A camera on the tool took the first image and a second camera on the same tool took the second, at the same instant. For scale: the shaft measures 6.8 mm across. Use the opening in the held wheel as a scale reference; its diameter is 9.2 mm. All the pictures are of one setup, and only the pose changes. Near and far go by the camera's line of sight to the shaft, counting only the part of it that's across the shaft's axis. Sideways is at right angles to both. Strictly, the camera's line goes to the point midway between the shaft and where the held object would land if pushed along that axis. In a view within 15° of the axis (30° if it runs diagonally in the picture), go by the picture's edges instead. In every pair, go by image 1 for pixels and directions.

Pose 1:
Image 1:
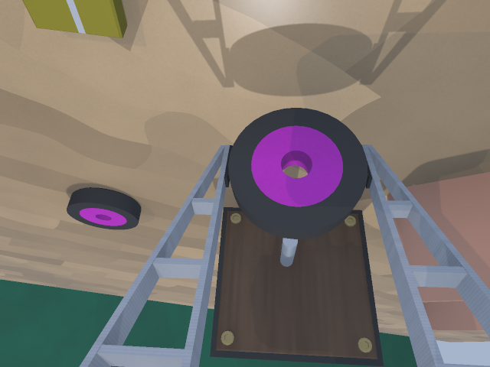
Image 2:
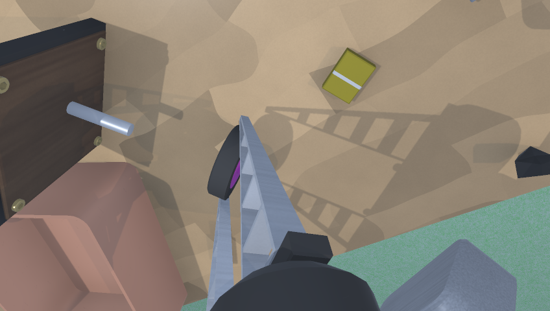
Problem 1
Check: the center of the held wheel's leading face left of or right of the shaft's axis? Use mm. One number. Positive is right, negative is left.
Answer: -2.4
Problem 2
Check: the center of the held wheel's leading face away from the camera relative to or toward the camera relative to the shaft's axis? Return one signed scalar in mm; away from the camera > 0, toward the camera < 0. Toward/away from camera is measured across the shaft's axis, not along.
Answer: +2.6
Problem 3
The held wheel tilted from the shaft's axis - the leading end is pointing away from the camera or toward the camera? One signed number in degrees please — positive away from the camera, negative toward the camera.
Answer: +6
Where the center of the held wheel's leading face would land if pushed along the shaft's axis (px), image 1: (286, 233)
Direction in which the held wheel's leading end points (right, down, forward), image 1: [0.08, 0.40, 0.91]

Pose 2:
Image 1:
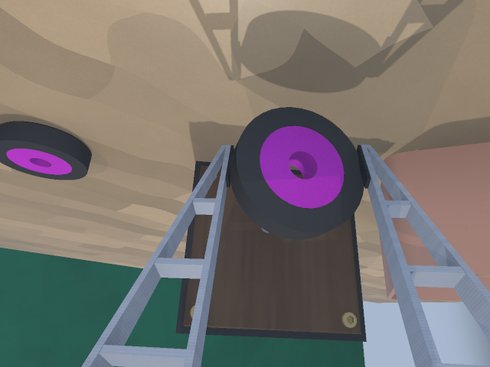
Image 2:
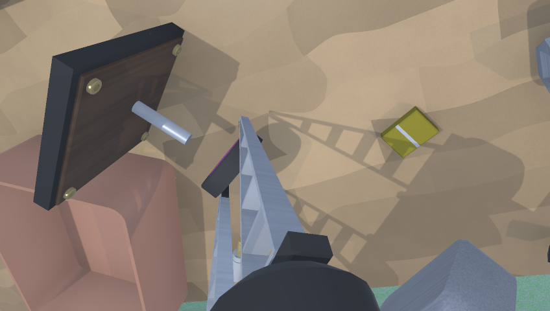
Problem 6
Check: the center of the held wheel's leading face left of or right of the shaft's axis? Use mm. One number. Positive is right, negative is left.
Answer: -2.5
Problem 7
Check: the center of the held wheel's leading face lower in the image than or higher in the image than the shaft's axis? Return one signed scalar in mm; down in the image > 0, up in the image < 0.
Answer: -1.0
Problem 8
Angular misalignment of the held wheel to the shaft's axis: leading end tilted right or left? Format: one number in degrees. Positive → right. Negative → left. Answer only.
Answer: -8
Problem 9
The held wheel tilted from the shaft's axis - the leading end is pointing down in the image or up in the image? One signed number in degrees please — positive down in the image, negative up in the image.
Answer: -1
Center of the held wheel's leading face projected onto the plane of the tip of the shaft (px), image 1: (276, 200)
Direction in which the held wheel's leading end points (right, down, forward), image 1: [-0.25, 0.37, 0.89]

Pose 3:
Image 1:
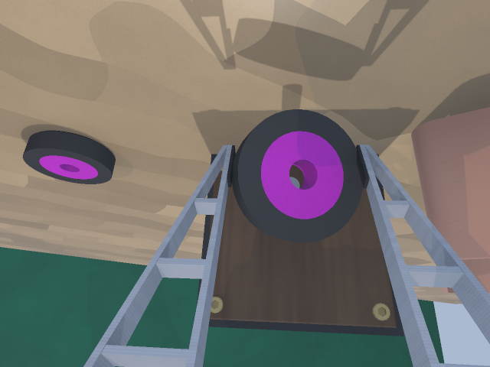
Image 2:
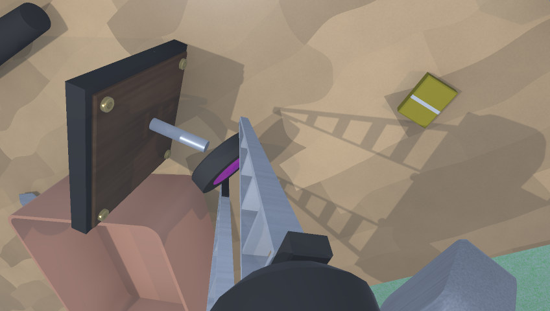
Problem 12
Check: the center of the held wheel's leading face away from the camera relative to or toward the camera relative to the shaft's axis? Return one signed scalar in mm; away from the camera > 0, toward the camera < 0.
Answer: -1.4
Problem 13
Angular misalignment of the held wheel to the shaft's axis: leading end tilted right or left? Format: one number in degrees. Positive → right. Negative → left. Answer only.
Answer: -21
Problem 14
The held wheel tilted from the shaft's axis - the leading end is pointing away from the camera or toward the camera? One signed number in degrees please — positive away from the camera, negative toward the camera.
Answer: +15
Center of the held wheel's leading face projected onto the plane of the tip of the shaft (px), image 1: (289, 189)
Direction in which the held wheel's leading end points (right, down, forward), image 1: [-0.23, 0.10, 0.97]

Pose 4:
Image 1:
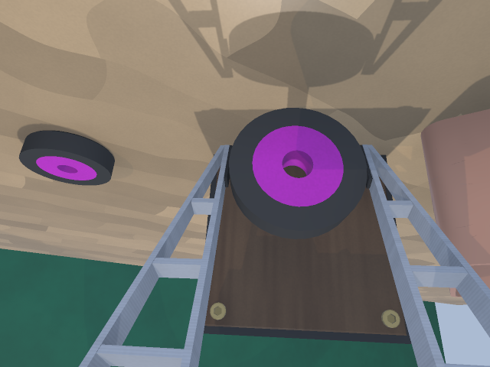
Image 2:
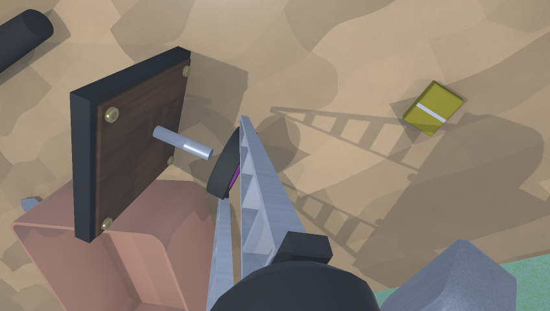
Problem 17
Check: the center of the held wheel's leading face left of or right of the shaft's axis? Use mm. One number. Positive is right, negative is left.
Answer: -1.6
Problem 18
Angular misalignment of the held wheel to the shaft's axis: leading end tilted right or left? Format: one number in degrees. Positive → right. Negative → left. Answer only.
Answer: -5
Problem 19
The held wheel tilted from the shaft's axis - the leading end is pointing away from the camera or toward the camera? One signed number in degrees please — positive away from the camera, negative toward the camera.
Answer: -1
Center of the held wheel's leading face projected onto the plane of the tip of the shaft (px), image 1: (291, 187)
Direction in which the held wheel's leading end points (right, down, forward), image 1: [0.00, 0.41, 0.91]

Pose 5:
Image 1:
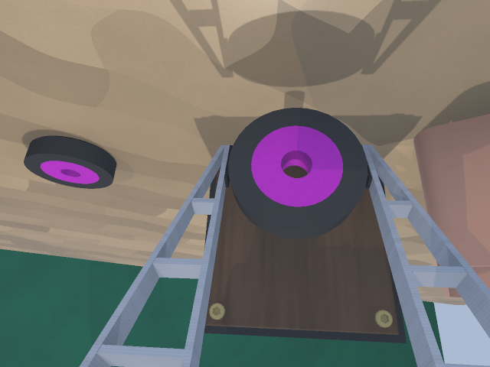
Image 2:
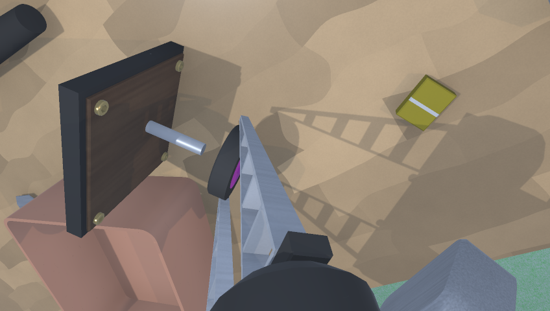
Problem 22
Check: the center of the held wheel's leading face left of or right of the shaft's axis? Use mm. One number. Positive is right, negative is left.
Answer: 0.0
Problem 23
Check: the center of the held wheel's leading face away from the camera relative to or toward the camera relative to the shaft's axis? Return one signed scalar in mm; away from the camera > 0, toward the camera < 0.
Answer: 0.0
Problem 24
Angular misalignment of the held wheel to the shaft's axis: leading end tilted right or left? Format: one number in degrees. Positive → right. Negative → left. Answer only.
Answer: 0
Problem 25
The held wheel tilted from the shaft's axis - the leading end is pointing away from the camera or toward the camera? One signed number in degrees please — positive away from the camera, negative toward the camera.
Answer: 0
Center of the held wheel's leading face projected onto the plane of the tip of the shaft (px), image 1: (292, 192)
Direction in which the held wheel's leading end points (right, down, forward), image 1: [0.08, 0.40, 0.91]

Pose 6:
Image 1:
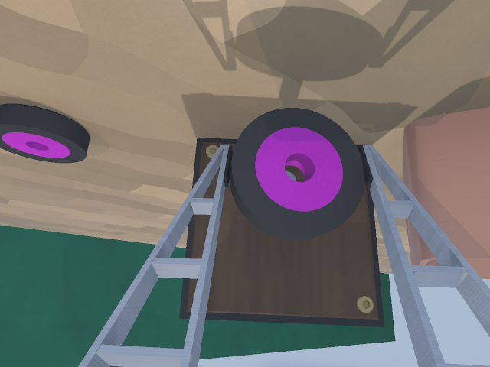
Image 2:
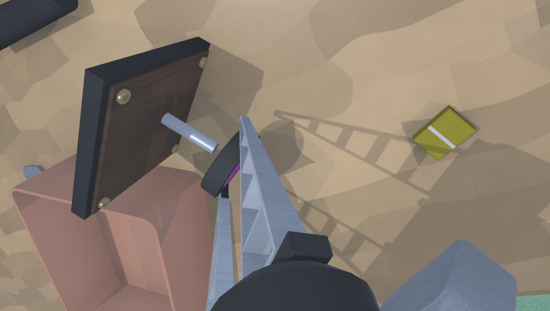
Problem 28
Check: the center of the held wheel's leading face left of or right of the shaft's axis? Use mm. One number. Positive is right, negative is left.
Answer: +1.2
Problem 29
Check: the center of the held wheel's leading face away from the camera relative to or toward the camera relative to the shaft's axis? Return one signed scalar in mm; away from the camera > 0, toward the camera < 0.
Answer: -0.9
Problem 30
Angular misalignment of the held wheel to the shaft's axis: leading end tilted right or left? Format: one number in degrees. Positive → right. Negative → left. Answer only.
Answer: -5
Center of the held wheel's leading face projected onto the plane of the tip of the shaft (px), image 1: (288, 184)
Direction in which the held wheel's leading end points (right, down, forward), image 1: [-0.13, 0.31, 0.94]
